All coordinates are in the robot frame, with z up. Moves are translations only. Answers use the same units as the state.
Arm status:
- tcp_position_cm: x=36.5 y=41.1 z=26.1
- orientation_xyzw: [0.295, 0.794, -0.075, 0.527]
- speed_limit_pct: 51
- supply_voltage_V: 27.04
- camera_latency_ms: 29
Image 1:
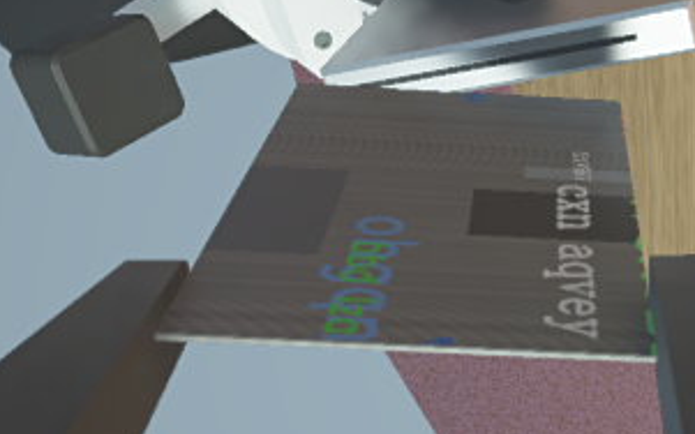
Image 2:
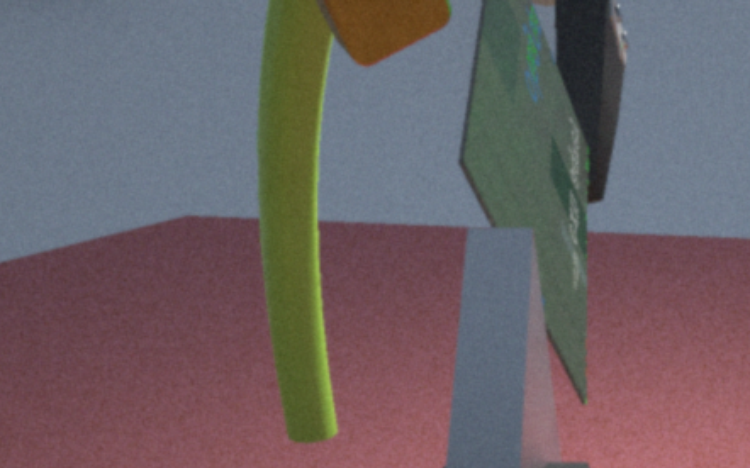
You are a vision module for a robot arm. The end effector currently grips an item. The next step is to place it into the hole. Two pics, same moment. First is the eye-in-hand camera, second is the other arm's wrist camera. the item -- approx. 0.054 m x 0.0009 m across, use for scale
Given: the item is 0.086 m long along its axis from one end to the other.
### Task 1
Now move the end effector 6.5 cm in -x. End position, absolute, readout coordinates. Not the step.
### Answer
x=30.0 y=41.1 z=26.1
